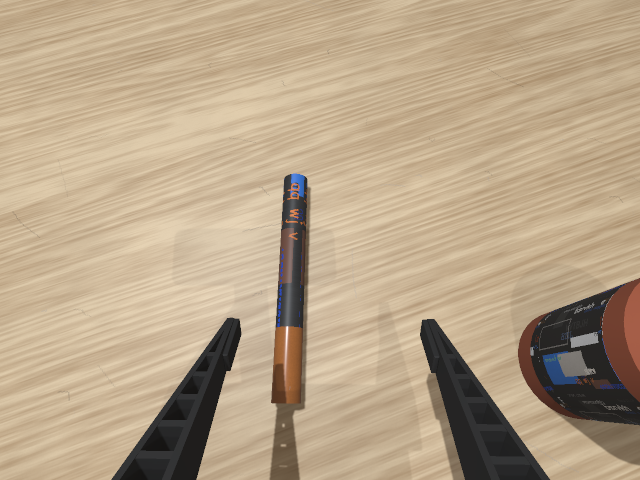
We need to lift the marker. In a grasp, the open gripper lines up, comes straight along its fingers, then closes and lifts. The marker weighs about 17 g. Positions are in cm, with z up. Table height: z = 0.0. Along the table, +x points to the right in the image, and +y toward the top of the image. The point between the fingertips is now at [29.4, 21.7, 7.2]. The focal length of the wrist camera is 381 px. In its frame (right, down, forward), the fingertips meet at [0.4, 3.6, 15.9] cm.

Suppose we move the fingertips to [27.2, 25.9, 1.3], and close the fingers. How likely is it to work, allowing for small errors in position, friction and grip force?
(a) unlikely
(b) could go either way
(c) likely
b
